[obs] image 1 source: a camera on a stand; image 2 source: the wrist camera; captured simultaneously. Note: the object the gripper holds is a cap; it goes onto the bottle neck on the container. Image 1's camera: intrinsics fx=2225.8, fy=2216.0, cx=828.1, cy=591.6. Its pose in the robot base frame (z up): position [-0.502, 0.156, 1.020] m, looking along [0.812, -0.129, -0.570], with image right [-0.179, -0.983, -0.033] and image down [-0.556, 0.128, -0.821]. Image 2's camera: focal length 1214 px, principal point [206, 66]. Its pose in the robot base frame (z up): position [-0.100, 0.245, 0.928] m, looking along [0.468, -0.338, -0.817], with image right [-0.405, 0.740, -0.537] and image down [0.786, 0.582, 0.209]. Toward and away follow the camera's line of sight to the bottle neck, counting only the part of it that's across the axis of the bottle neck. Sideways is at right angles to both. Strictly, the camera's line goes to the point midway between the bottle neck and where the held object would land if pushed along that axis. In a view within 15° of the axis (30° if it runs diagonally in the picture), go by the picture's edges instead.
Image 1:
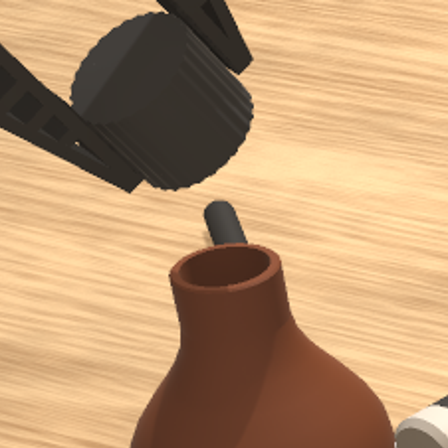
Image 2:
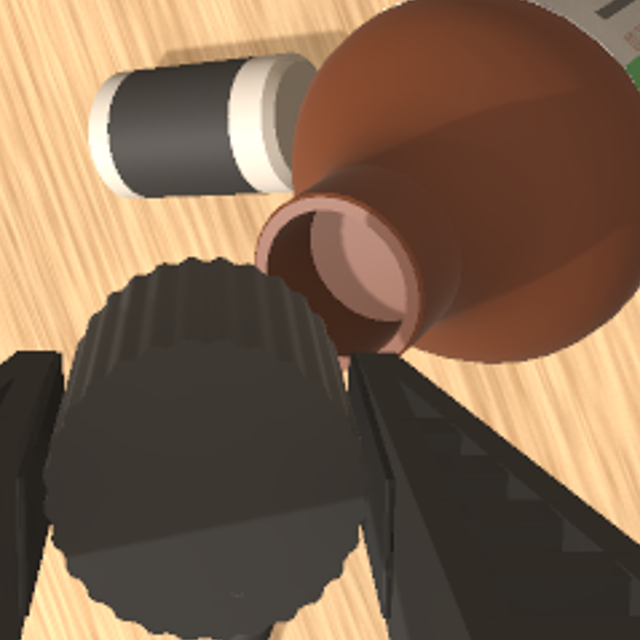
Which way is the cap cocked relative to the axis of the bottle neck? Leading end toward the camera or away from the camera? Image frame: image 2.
away

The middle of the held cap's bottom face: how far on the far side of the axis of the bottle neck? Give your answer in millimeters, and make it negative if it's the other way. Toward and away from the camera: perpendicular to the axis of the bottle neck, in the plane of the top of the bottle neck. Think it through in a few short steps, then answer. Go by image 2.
Image 2: leading end at [206, 386], bottle neck at [334, 284]
Image 1: leading end at [196, 135], bottle neck at [224, 266]
Let g be the gap along the axis, d the offset away from image 2's camera, and s the offset downward in image 2
s ≈ 0.1 mm
In image 2 it looks 18.9 mm out along the axis: 0.57 g + 0.82 d = 18.9
In image 1 it looks 30.2 mm out along the axis: 0.91 g + 0.39 d + 0.16 s = 30.2
Solving: g = 33.2 mm, d = 0.0 mm
Final answer: 0.0
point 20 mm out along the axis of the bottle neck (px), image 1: [208, 188]
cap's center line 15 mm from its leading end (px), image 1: [155, 93]
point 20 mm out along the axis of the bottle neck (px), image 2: [261, 341]
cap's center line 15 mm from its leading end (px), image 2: [205, 447]
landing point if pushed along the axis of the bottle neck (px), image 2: [336, 283]
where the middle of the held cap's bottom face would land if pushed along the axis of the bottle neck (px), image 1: [223, 267]
